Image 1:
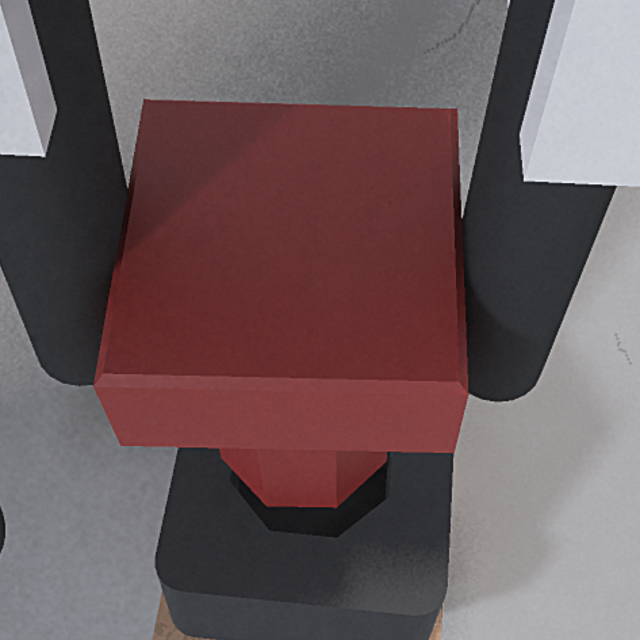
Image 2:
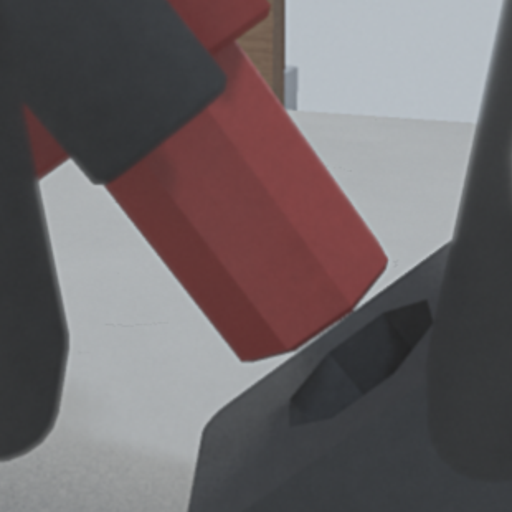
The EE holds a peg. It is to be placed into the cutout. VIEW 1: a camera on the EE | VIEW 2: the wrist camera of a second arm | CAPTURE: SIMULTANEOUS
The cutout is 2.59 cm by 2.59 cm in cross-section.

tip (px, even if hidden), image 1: (306, 431)
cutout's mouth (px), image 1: (313, 458)
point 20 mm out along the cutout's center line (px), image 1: (315, 402)
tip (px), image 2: (316, 306)
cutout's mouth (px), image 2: (359, 362)
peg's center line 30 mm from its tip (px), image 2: (189, 136)
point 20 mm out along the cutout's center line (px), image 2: (274, 258)
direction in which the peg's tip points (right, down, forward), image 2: [0.56, 0.77, 0.31]
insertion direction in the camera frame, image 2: [0.60, 0.75, 0.27]
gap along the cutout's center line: 11 mm
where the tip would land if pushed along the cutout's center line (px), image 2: (362, 363)
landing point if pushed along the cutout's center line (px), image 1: (305, 460)

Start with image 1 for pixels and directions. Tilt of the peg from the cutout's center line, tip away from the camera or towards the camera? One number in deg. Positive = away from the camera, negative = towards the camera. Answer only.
3

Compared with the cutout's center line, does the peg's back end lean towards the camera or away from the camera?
towards

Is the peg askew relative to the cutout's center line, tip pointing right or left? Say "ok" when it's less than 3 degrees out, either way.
ok

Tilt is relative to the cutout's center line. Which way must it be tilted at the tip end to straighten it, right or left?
left
